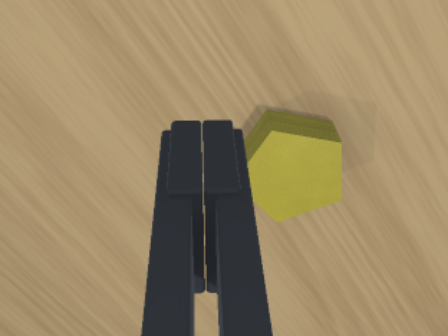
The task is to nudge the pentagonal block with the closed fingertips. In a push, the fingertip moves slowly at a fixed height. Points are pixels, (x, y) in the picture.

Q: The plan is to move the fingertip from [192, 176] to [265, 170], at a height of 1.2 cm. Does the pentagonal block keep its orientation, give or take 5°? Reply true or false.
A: true
